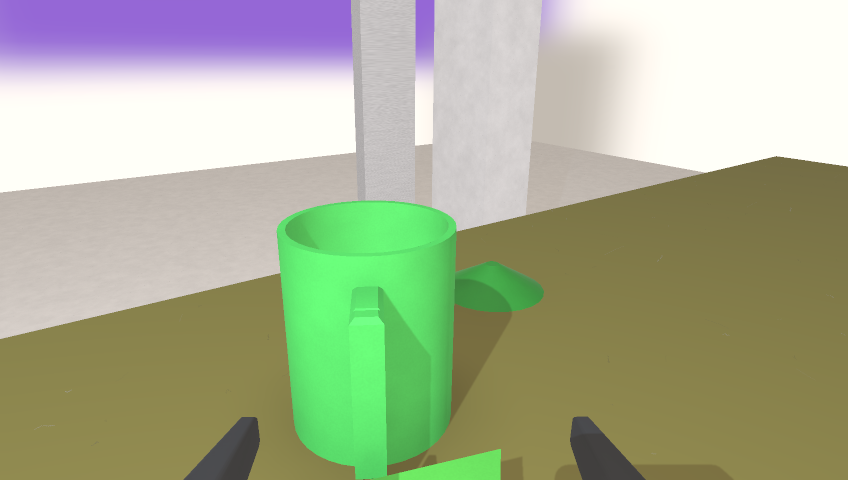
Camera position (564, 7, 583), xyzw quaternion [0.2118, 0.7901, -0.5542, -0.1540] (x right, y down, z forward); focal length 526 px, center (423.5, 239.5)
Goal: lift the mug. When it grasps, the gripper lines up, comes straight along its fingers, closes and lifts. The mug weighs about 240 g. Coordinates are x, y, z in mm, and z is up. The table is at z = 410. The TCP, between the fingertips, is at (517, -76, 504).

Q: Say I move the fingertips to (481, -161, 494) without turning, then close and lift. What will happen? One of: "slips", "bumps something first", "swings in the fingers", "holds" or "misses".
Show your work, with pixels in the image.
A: Open fingertips: (300, 292) and (476, 292)
Their height above the table: 84 mm
Way in: clear.
The fingers overlap it by 30 mm from their tips.
Width at the pads: 15 mm
Once gripped, the pads press on it head-on.
Weight: about 240 g
Center of mass: (371, 341)
The pads can hold that.
Answer: holds
